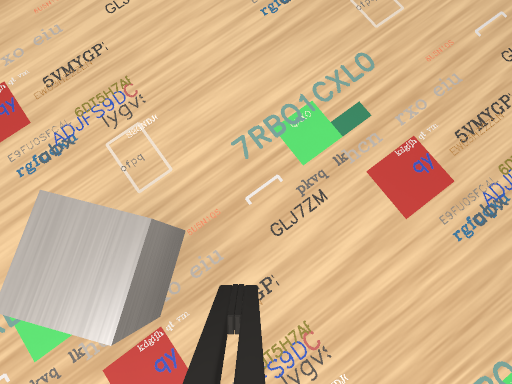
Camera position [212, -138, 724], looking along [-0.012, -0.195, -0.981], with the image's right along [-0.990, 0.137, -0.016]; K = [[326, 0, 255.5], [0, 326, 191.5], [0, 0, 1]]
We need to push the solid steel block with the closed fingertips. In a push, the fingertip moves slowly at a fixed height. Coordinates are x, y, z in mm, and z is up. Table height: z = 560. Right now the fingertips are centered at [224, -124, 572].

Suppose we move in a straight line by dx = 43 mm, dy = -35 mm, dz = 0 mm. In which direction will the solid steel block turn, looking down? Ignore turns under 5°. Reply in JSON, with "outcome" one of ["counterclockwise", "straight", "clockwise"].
{"outcome": "counterclockwise"}

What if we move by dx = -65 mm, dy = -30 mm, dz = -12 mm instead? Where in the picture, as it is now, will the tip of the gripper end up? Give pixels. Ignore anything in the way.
[360, 208]
